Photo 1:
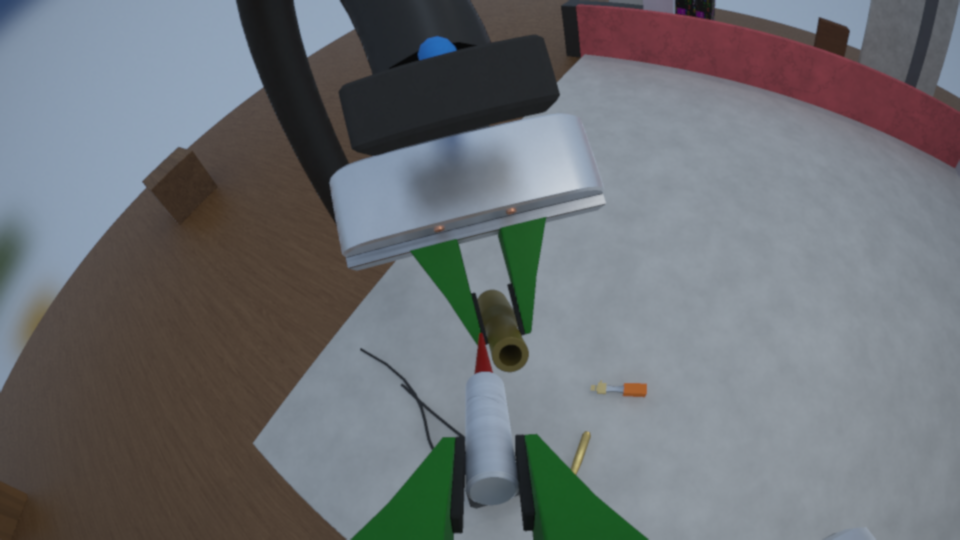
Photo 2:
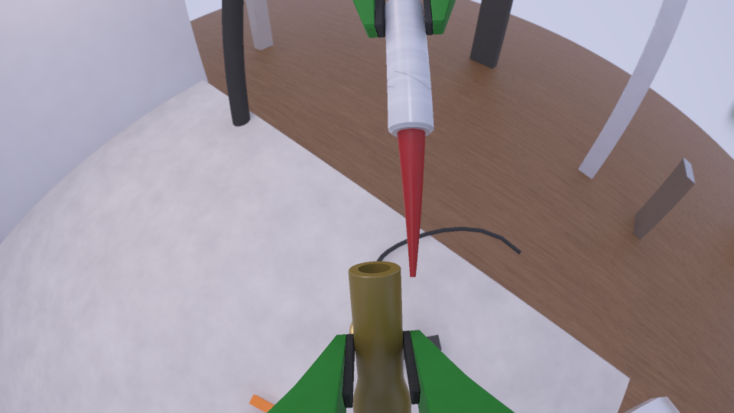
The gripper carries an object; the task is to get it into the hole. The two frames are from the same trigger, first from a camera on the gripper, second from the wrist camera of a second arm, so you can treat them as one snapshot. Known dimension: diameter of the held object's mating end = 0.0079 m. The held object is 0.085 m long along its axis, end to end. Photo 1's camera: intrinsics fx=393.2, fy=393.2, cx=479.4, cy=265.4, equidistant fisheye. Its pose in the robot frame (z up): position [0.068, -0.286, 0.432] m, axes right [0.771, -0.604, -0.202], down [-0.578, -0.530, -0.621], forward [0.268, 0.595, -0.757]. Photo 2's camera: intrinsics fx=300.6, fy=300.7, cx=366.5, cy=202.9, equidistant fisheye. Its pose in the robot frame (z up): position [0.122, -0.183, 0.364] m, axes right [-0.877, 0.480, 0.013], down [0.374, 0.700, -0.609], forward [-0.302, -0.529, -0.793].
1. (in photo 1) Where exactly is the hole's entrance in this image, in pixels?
[510, 355]
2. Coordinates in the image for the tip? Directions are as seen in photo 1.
[480, 334]
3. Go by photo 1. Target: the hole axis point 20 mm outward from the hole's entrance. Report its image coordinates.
[517, 372]
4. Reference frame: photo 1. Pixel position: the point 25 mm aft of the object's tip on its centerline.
[483, 364]
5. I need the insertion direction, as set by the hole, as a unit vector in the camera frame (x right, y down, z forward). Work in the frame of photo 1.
[-0.05, -0.11, 0.99]
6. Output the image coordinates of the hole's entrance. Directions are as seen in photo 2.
[374, 268]
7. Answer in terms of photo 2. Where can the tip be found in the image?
[412, 276]
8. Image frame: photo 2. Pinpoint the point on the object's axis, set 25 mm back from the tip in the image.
[412, 183]
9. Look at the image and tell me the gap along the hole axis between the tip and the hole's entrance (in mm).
0.8
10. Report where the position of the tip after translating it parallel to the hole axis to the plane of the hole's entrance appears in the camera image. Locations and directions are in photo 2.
[412, 279]
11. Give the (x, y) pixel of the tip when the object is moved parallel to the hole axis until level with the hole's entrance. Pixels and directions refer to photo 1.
[480, 334]
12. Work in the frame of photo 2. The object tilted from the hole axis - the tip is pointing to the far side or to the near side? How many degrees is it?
9° to the near side
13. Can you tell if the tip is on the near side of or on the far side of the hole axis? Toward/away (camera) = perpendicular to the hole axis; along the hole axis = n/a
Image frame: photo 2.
near side
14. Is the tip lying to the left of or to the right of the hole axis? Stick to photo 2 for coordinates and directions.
right
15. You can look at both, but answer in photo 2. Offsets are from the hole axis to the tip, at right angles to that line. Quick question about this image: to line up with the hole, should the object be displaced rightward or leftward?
It should be displaced leftward.
